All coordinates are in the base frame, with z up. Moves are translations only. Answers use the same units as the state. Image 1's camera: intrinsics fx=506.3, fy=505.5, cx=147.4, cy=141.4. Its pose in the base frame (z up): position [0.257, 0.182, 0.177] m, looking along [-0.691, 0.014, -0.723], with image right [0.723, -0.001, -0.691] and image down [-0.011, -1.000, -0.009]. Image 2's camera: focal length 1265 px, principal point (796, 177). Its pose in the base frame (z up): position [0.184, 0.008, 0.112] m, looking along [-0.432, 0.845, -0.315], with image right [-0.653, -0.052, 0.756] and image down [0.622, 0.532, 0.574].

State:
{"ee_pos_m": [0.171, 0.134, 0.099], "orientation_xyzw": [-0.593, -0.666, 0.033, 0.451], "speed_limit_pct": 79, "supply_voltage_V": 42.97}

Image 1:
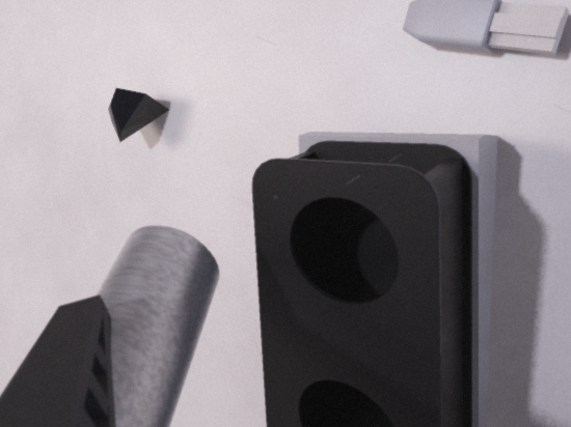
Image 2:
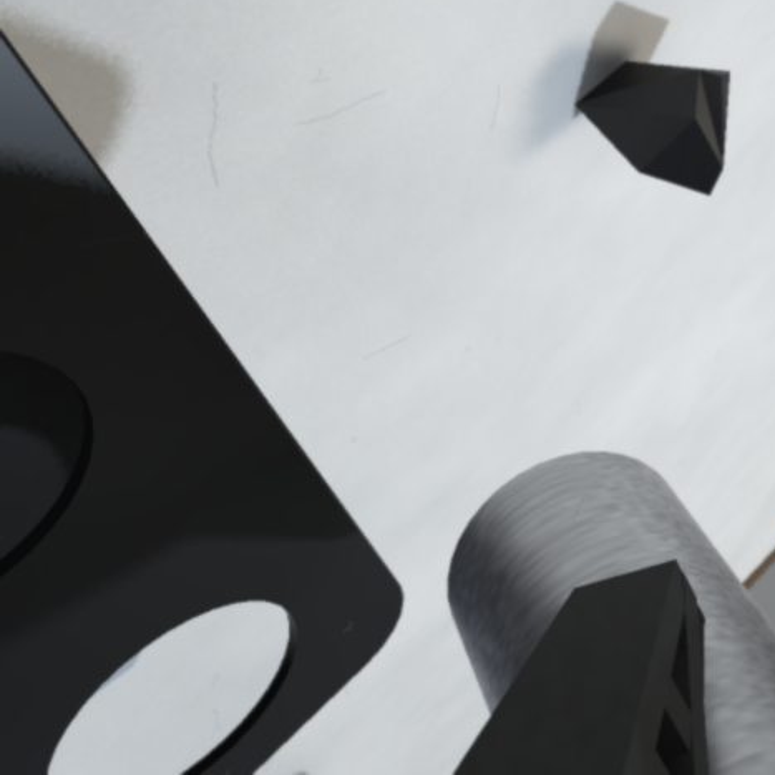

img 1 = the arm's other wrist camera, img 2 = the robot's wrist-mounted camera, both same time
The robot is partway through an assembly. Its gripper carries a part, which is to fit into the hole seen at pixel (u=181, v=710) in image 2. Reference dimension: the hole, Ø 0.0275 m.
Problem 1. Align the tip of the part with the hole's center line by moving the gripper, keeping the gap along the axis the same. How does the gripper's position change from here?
[0.038, 0.001, 0.000]

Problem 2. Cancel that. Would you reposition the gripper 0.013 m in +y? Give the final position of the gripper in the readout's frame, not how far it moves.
[0.171, 0.147, 0.099]
